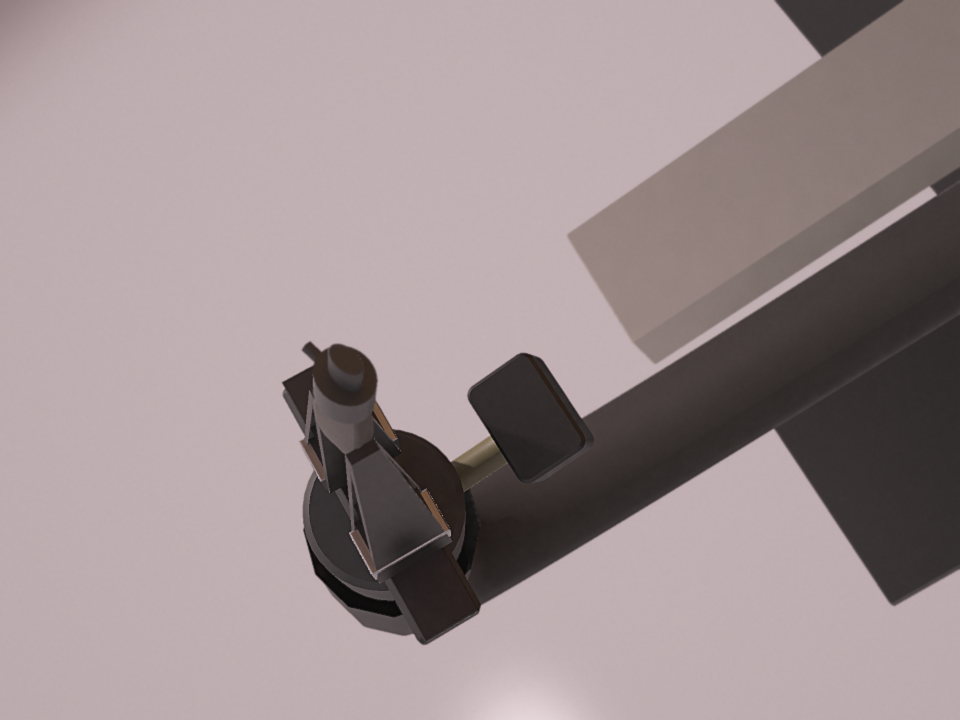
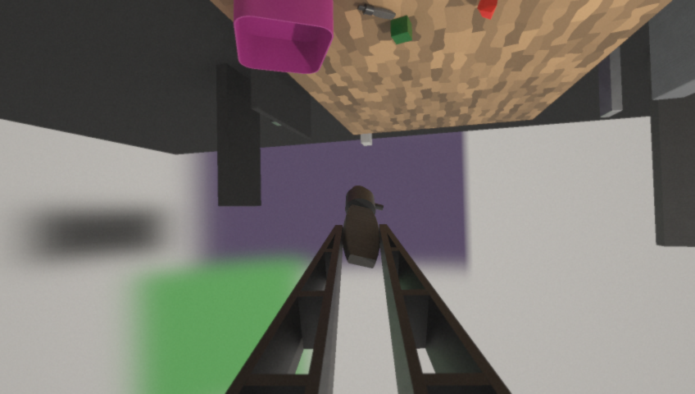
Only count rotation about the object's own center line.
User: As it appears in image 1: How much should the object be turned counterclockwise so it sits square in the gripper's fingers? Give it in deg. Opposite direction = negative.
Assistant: -16.9

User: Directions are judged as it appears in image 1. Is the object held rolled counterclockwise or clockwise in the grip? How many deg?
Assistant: 16.9° counterclockwise

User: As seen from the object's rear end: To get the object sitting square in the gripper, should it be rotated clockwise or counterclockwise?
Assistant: Counterclockwise
